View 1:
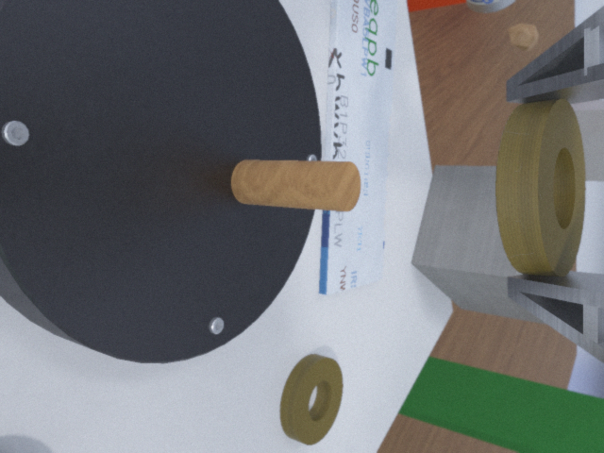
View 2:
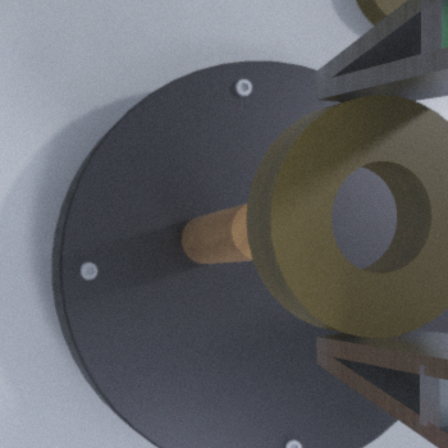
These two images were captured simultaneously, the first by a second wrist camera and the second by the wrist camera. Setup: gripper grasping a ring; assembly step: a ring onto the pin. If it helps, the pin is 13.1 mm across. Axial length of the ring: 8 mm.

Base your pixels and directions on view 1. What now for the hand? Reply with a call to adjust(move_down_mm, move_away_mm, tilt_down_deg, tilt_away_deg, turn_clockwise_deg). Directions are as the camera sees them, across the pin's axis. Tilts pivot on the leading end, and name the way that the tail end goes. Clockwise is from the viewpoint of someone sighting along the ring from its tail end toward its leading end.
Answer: adjust(1.1, -3.6, 4, 4, 0)
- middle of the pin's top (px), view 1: [348, 186]
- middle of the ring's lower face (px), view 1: [526, 189]
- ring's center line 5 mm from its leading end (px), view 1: [550, 188]
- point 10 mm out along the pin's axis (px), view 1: [383, 188]
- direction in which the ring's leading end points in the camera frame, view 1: [-0.76, -0.02, 0.65]
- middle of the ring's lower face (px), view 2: [350, 218]
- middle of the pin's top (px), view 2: [260, 230]
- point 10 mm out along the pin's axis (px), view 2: [280, 227]
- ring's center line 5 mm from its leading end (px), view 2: [370, 217]
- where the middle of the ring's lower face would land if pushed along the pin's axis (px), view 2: [244, 235]
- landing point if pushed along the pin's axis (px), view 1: [355, 182]

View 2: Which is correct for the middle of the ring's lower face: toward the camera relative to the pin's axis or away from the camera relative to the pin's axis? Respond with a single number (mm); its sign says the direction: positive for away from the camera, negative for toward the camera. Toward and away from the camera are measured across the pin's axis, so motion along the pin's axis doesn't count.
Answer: -3.7

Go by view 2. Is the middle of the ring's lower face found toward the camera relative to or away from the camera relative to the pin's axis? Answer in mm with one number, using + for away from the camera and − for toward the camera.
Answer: -3.7
